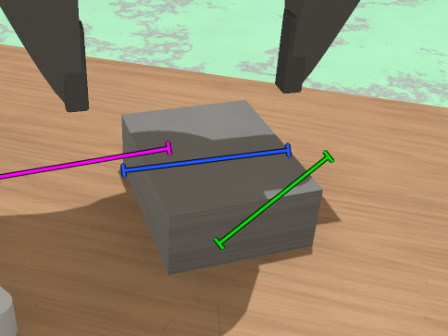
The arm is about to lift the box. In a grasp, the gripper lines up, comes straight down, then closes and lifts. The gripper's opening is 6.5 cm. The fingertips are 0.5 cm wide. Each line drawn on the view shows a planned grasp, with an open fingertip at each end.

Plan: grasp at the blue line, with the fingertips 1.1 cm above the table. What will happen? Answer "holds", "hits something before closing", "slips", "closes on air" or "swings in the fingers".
holds
